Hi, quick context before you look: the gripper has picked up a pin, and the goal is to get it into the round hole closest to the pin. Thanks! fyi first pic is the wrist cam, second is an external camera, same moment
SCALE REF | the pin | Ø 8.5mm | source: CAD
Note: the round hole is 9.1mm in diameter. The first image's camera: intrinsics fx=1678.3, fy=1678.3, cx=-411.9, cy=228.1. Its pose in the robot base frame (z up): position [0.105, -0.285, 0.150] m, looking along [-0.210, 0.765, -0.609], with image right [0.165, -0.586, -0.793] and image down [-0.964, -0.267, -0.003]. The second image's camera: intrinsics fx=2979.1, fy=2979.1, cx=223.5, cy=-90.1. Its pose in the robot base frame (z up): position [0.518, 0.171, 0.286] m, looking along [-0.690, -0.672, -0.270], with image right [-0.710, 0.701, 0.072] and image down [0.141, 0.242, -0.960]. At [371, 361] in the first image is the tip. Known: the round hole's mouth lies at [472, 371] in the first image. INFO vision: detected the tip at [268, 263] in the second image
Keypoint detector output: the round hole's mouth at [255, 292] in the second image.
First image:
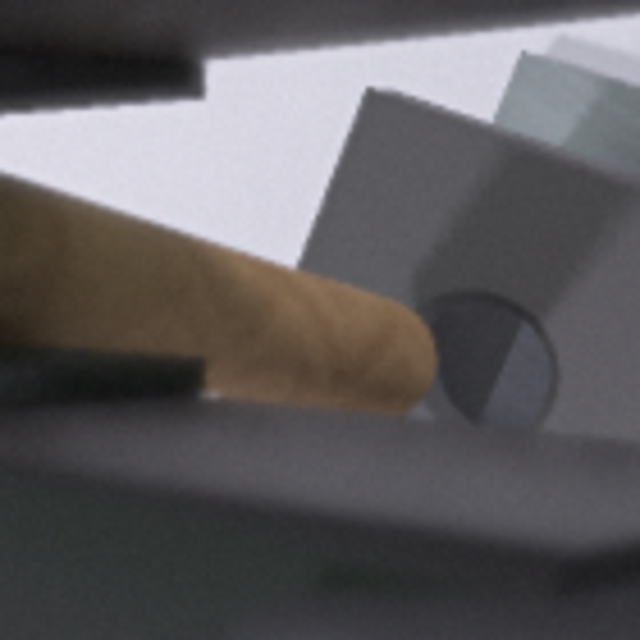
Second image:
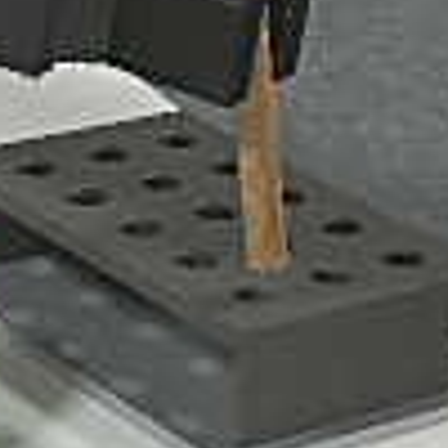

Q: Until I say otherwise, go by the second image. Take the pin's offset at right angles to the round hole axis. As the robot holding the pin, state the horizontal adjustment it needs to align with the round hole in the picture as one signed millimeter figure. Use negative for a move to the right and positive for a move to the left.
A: +2 mm
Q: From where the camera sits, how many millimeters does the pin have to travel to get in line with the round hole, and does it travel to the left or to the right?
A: 2 mm, to the left
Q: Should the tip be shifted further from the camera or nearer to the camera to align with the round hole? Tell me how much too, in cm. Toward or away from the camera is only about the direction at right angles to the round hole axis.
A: further, 0.2 cm
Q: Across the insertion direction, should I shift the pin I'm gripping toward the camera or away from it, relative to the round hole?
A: I should shift it away from the camera.
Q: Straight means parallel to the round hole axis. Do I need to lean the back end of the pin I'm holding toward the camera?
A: No.
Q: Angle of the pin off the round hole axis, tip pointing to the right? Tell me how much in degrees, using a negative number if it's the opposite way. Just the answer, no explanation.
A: 9
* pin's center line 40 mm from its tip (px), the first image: [41, 274]
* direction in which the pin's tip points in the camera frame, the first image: [0.72, 0.16, 0.67]
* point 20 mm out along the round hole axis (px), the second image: [262, 206]
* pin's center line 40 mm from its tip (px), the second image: [253, 94]
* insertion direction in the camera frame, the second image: [-0.07, 0.96, 0.27]
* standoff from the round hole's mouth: 0.8 cm
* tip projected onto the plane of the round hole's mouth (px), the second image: [265, 297]
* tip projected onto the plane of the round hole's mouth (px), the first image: [429, 356]
